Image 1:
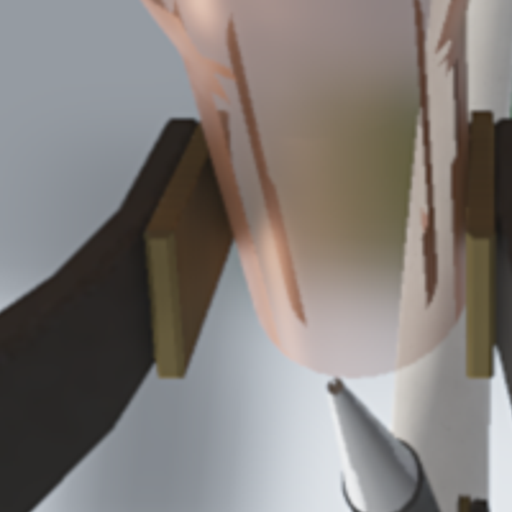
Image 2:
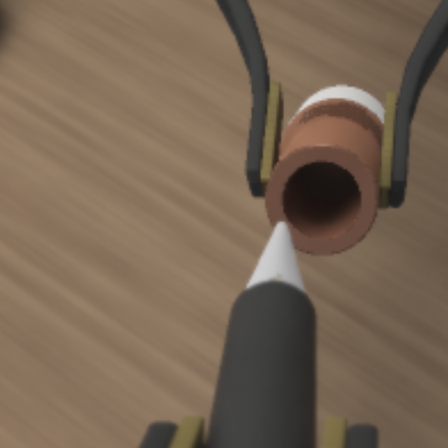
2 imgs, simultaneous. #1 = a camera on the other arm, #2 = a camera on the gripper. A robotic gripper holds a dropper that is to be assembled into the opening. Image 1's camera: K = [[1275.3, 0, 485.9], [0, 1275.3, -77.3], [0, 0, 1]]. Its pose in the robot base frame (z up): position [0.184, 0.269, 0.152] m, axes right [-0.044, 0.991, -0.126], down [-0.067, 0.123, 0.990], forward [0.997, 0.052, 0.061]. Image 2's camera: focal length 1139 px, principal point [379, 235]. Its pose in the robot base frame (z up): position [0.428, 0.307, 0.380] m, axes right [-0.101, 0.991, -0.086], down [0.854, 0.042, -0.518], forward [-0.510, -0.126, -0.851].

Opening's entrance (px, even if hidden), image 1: [362, 274]
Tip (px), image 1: [335, 386]
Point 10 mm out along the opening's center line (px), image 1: [368, 318]
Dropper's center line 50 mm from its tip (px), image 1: [390, 493]
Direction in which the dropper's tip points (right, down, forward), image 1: [-0.07, -0.61, -0.79]
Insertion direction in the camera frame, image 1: [0.00, -0.68, -0.73]
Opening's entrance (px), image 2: [321, 200]
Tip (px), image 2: [282, 227]
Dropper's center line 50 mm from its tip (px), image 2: [270, 346]
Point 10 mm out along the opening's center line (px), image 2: [318, 210]
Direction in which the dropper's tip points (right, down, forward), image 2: [-0.05, -0.31, 0.95]
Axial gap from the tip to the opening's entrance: 27 mm
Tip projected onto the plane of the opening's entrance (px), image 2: [295, 198]
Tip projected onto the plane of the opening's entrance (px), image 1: [311, 274]

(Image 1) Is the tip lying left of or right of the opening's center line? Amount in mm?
Left, 5 mm

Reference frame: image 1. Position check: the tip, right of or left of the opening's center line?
Left

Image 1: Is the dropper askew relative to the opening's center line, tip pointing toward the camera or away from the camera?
Toward

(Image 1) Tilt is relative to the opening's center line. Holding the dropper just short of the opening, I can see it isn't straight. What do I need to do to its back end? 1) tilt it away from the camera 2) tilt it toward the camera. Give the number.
2

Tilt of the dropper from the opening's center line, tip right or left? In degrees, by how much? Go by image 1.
Left, 5°

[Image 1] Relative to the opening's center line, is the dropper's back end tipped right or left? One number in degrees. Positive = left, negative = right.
-5
